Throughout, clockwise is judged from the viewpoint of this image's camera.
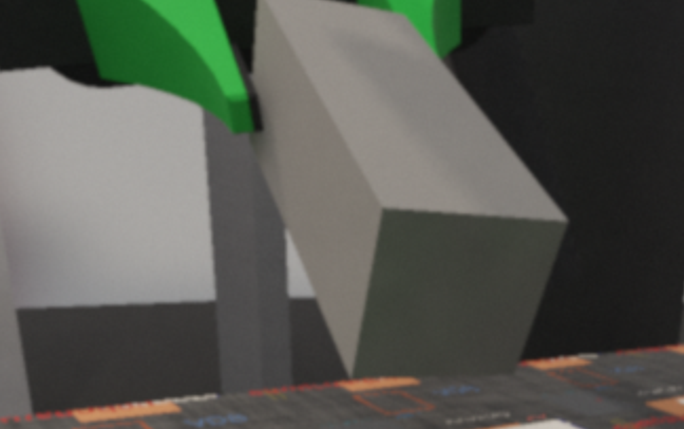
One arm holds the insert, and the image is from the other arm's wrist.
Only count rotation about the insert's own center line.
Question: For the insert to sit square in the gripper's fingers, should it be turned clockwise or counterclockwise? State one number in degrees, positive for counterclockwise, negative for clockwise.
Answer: 13.8
